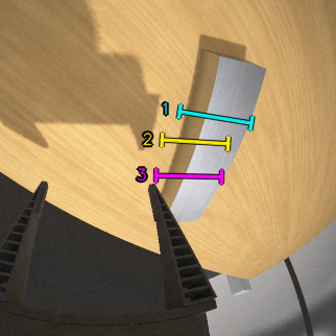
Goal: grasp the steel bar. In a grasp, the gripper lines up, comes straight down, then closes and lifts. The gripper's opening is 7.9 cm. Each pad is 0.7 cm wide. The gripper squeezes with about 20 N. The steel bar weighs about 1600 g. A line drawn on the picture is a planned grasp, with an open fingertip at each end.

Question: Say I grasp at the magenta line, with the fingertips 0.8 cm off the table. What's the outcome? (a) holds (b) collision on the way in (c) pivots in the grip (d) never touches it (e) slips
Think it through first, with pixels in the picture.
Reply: Open fingertips: [156, 175] and [221, 176]
Way in: clear.
The fingers overlap it by 1.9 cm from their tips.
Width at the pads: 4.5 cm
Once gripped, the pads press on it head-on.
Weight: about 1600 g
Center of mass: [205, 155], 3.2 cm horizontally from the middle of where it's gripped
That's more twist than the pads can resist.
Answer: c
